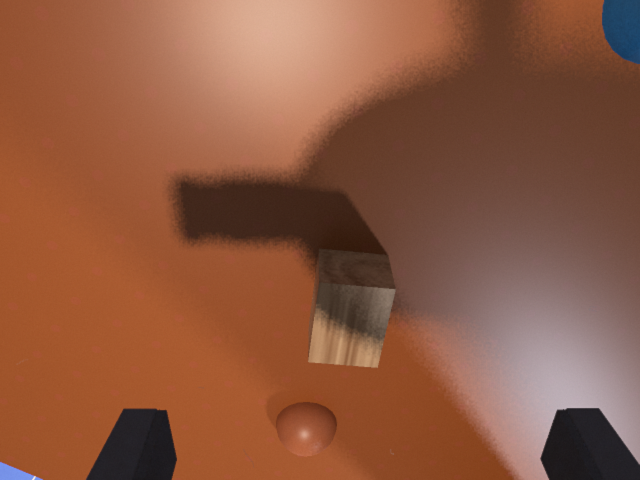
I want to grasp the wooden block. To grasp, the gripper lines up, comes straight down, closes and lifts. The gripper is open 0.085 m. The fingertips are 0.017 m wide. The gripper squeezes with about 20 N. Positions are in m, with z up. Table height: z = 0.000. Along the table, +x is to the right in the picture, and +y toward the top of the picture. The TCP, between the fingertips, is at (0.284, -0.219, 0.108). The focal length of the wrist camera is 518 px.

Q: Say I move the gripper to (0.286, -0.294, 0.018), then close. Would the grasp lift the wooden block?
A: No.

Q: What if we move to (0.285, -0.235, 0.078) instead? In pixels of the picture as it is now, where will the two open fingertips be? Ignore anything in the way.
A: (209, 385) and (498, 385)

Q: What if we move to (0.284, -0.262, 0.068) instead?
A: (220, 422) and (472, 421)

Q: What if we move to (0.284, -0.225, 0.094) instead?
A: (189, 405) and (521, 405)
